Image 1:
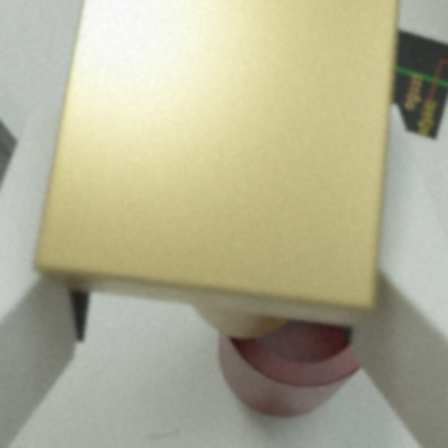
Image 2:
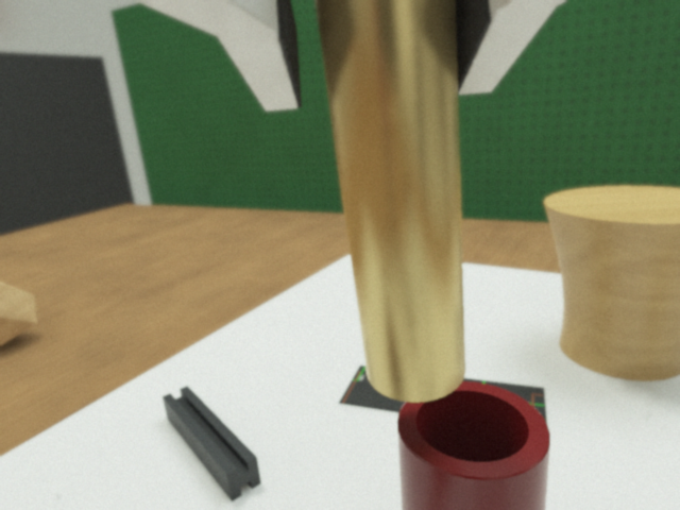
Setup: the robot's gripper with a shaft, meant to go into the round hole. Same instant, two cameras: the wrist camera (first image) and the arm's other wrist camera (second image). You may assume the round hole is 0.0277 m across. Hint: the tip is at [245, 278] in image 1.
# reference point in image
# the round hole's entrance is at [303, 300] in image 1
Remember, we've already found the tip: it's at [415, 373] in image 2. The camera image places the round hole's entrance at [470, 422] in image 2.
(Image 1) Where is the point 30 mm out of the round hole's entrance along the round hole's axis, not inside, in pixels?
[319, 262]

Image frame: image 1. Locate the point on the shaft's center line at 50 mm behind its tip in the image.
[238, 232]

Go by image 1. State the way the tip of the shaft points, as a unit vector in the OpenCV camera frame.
[0.06, 0.28, 0.96]

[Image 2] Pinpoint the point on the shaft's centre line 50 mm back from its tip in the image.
[399, 178]

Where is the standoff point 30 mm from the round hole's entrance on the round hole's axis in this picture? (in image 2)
[471, 315]

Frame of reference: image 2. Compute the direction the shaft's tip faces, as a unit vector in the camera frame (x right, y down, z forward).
[0.14, 0.90, 0.42]

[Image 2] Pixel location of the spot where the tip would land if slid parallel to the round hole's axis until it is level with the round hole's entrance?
[417, 423]

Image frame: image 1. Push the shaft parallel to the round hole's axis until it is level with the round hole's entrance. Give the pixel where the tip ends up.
[242, 295]

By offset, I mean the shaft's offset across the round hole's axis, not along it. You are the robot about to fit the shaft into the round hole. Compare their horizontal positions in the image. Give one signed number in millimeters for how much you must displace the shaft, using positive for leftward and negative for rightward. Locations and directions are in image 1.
-13 mm

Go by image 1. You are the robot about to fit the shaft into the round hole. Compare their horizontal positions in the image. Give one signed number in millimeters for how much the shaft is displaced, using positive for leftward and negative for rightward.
+13 mm

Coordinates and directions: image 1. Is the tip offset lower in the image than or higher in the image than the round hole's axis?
Higher

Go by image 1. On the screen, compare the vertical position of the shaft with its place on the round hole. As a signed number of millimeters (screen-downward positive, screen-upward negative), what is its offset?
-1 mm

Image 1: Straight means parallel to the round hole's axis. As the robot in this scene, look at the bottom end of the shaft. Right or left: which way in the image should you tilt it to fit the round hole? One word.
left

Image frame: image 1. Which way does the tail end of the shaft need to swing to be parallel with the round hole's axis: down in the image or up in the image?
Up

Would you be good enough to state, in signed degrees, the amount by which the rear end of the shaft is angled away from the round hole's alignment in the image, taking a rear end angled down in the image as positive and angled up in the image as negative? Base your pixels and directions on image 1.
+7°

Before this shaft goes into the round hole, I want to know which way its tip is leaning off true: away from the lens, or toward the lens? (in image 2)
Away from the lens

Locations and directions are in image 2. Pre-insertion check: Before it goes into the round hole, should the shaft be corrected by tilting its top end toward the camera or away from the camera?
Its top end should be tilted 7° away from the camera.
